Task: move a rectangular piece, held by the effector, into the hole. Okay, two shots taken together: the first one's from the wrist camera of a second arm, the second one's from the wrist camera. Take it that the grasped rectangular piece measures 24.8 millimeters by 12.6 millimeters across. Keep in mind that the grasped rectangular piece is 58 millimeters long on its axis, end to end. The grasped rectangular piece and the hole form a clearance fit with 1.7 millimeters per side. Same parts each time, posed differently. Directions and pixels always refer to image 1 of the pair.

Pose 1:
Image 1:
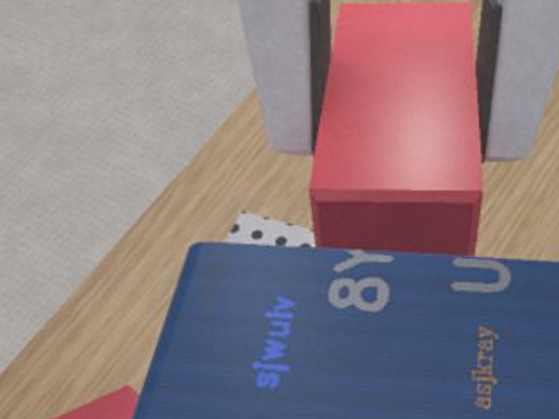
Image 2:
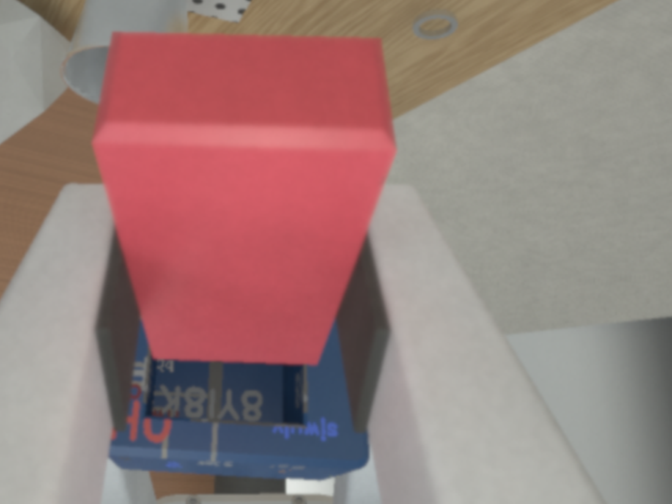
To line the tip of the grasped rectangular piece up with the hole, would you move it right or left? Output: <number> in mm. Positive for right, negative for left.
-0.4
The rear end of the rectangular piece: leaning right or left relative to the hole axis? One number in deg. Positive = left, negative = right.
3.2
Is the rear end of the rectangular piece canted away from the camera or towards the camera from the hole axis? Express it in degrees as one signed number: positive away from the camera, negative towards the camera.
5.6
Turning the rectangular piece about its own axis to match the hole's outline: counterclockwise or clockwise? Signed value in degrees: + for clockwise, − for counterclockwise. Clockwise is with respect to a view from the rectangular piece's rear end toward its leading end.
0.5
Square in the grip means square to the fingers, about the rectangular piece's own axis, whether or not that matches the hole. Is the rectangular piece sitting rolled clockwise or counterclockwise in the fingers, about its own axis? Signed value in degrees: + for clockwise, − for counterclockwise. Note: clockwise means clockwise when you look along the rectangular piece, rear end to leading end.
1.8
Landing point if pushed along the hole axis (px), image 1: (380, 338)

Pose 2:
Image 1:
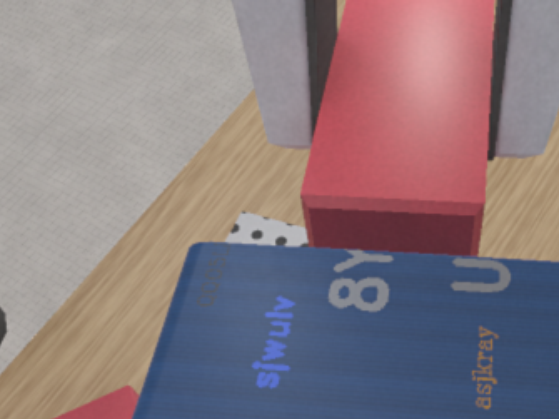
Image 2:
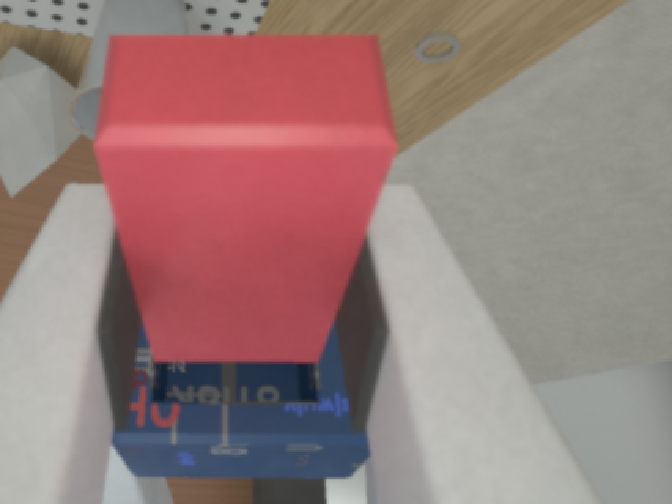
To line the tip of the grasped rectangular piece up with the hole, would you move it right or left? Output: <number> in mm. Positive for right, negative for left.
0.0
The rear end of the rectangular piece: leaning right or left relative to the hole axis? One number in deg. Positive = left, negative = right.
0.0
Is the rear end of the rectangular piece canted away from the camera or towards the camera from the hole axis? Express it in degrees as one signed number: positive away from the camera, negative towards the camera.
0.0
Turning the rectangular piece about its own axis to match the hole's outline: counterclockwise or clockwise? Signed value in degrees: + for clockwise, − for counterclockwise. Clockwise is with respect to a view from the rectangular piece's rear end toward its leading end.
0.0
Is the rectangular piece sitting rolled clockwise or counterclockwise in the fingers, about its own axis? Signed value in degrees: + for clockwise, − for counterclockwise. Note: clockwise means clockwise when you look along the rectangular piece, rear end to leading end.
0.0
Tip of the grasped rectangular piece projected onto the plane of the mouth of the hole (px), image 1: (379, 322)

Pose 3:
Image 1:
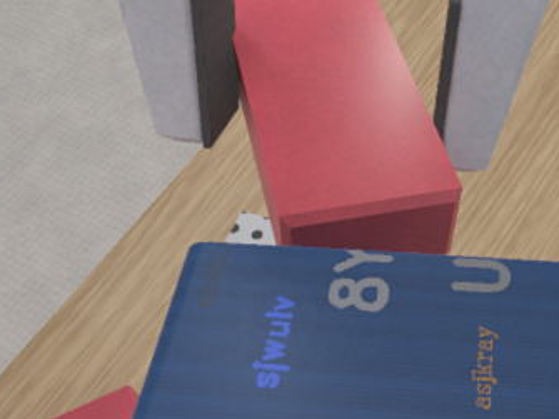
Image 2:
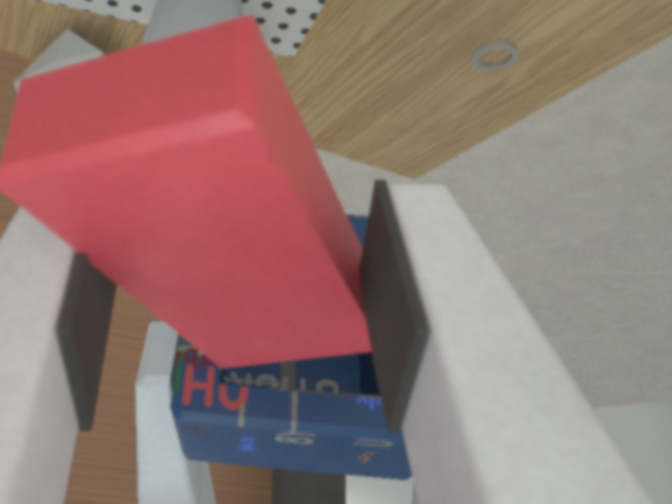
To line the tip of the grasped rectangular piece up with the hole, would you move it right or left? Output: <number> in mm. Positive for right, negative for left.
2.4
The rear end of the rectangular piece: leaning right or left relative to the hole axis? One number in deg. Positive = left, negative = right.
21.0
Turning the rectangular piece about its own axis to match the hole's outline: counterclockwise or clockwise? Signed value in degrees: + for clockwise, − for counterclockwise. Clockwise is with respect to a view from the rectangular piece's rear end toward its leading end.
4.6
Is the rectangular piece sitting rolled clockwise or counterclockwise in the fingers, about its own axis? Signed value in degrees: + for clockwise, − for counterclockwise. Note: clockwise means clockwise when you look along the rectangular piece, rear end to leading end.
0.1
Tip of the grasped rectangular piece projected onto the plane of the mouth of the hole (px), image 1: (361, 314)

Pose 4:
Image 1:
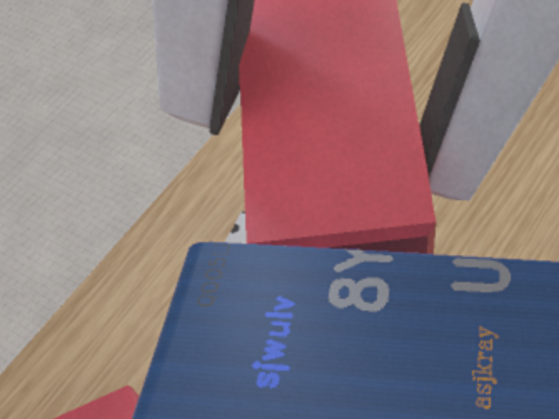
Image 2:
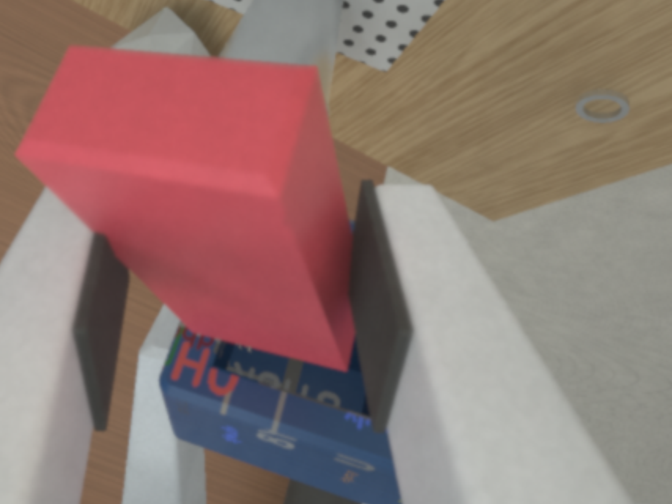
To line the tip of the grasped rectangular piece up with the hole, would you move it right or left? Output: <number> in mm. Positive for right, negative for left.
5.6
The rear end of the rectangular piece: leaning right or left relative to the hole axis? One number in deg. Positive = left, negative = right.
13.4
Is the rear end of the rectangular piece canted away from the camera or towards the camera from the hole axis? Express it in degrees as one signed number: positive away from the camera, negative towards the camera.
-5.6
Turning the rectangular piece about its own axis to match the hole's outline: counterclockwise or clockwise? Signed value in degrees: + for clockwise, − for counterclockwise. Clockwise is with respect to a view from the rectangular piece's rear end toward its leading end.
0.2
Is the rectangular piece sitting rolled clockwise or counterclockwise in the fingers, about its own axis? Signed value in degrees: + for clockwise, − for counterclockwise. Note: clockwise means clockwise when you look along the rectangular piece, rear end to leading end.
17.1
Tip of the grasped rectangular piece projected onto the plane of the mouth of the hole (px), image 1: (336, 320)
